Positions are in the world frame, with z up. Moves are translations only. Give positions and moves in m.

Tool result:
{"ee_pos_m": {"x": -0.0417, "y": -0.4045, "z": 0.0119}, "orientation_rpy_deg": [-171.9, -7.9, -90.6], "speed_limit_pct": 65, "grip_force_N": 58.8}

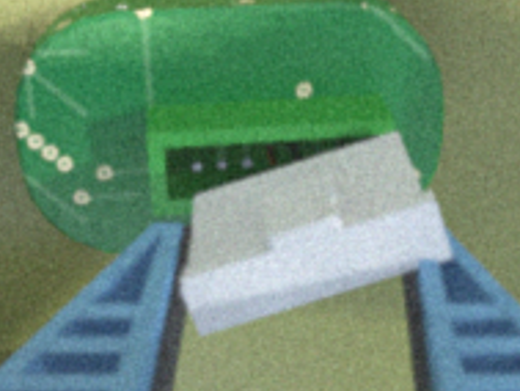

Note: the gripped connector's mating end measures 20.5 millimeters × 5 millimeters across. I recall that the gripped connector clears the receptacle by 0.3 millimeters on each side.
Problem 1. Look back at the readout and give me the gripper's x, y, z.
{"x": -0.0417, "y": -0.4045, "z": 0.0119}
